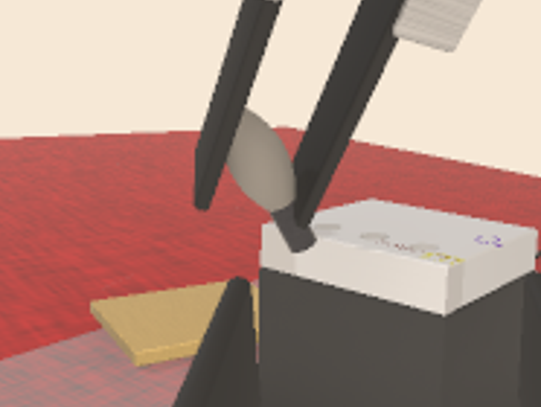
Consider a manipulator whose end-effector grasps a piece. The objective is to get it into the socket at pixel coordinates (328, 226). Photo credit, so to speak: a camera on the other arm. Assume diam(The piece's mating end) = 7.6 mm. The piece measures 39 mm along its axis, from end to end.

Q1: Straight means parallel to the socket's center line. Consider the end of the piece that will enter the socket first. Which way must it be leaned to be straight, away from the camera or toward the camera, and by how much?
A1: Toward the camera, 11°
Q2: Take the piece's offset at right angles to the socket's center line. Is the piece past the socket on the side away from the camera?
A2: No
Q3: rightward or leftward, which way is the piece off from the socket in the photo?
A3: leftward
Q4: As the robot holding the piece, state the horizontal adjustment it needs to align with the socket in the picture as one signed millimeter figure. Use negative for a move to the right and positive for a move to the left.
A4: -7 mm
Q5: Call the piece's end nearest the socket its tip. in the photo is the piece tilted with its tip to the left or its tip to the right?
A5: right
